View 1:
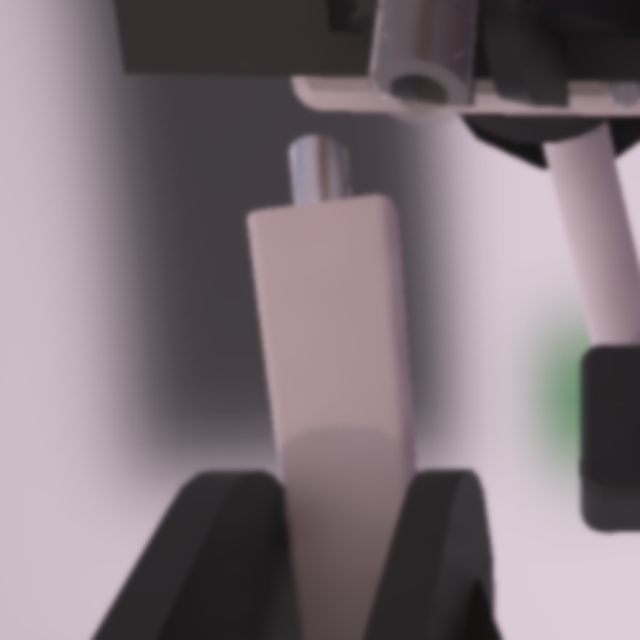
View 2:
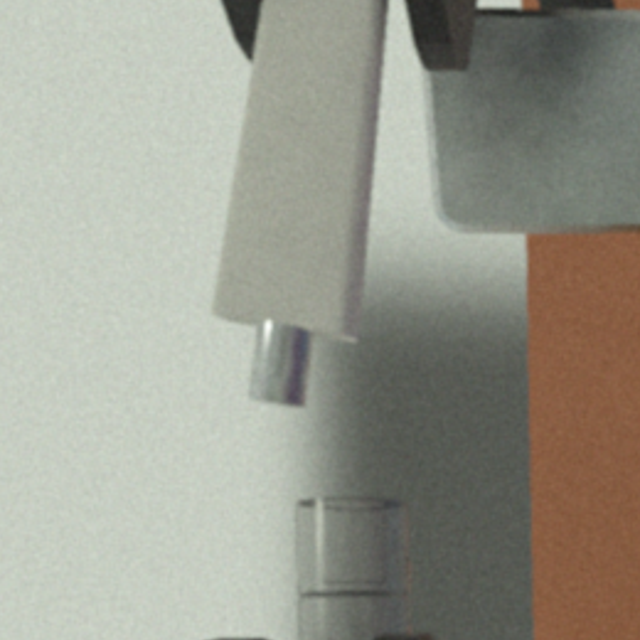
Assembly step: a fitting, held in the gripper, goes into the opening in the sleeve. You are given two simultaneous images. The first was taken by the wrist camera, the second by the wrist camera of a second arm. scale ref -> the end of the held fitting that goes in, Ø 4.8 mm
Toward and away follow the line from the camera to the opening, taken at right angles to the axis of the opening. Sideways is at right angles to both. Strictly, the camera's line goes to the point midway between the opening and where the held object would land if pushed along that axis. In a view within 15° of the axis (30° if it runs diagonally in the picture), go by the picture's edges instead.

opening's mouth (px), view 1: (419, 93)
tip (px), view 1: (317, 150)
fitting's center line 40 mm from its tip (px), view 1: (361, 586)
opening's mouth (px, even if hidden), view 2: (352, 504)
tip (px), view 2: (276, 403)
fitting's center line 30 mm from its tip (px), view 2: (320, 61)
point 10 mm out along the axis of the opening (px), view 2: (350, 389)
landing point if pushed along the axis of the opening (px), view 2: (278, 510)
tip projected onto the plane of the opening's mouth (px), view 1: (330, 66)
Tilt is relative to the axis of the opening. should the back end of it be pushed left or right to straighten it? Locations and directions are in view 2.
left
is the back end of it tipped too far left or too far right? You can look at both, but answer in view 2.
right
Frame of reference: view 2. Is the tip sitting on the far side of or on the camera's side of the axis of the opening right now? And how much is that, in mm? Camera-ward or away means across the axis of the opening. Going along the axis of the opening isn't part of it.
far side, 5.4 mm
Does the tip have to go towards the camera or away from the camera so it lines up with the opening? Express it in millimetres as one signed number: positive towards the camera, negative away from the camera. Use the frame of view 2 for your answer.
5.4
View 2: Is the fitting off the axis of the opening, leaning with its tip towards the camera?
no
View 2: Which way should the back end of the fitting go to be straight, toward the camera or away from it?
Away from the camera, by 8°.
